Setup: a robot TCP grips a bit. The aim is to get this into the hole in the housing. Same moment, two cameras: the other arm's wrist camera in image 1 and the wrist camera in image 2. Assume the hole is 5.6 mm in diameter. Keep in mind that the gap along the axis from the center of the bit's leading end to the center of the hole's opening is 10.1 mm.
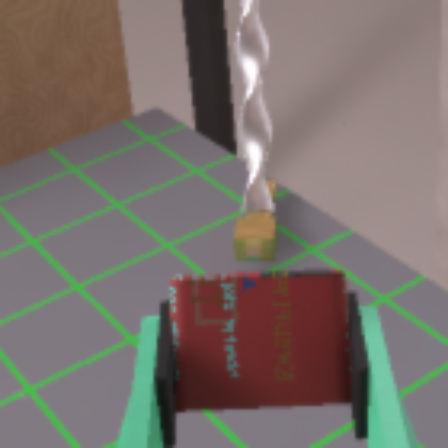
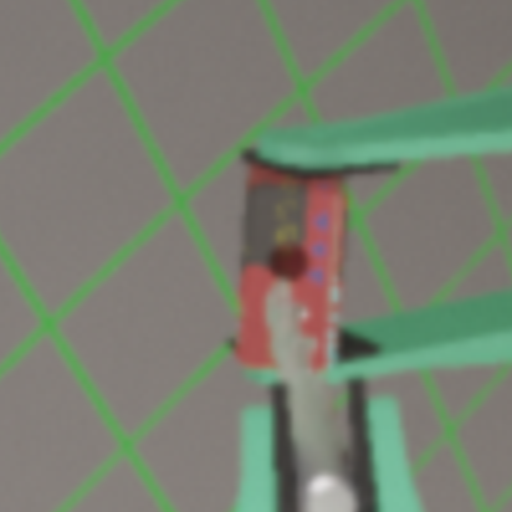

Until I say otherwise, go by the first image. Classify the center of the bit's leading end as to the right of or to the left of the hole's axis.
Left
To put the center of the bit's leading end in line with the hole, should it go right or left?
Right
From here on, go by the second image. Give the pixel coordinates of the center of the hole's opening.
(288, 262)
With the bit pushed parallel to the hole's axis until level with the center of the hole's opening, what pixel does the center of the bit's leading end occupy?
(282, 276)
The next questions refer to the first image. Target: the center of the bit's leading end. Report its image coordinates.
(258, 211)
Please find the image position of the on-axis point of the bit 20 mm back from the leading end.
(253, 83)
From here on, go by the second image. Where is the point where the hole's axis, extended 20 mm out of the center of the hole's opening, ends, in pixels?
(290, 306)
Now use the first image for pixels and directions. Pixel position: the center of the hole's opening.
(274, 275)
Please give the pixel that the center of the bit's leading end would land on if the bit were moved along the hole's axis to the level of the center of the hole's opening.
(261, 276)
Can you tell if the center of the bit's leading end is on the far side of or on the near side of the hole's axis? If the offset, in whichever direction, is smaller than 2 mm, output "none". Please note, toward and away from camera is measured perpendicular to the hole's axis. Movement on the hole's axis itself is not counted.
none
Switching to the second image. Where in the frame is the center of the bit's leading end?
(283, 298)
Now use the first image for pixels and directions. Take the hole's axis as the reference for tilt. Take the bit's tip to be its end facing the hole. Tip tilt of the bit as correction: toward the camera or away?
As correction, the tip should be tilted 3° toward the camera.
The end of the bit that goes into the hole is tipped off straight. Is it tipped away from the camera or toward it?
away
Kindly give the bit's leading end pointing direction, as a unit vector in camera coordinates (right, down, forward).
[0.04, 1.00, -0.05]
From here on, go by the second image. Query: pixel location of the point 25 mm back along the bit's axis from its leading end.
(298, 361)
